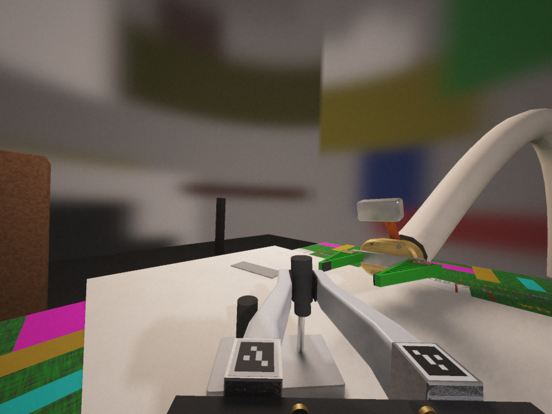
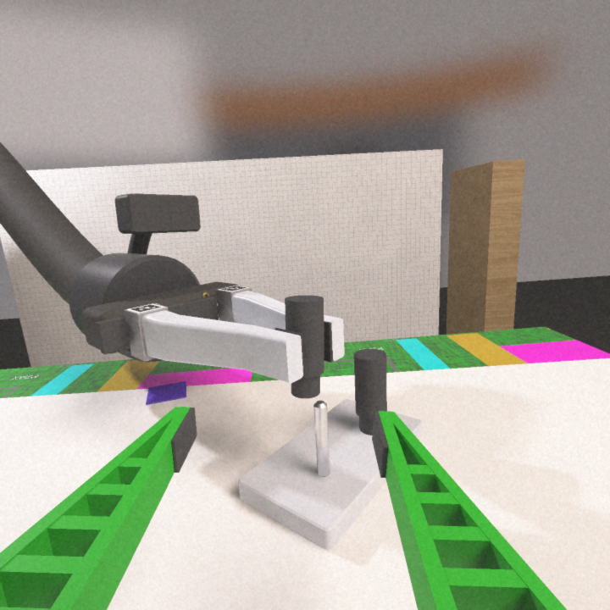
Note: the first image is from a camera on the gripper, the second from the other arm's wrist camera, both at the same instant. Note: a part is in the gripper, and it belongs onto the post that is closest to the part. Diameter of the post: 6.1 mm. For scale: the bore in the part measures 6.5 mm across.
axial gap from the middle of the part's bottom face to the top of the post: 1.6 mm
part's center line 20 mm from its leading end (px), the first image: [302, 287]

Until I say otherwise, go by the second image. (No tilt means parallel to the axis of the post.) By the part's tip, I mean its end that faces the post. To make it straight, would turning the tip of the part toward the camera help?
No

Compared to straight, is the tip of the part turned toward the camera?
Yes
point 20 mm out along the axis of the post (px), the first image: [302, 284]
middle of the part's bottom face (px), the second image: [305, 392]
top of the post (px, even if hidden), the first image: [301, 308]
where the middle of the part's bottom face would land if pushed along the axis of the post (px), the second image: [305, 395]
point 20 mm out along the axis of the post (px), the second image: [317, 360]
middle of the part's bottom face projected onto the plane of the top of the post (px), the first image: [302, 314]

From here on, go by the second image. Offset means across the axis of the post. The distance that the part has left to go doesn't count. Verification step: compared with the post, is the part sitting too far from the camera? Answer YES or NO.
YES
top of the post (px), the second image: [320, 402]
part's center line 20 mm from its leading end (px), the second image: [305, 351]
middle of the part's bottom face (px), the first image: [302, 312]

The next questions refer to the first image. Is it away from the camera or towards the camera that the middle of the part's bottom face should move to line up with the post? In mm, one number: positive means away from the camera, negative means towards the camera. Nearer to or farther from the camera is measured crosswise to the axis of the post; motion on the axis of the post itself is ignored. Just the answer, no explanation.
9.3

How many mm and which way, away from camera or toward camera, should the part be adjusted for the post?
9.3 mm away from the camera.

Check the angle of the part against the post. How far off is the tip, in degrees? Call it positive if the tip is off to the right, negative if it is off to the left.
+3°

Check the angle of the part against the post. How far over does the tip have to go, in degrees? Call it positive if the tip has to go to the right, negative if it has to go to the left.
-3°
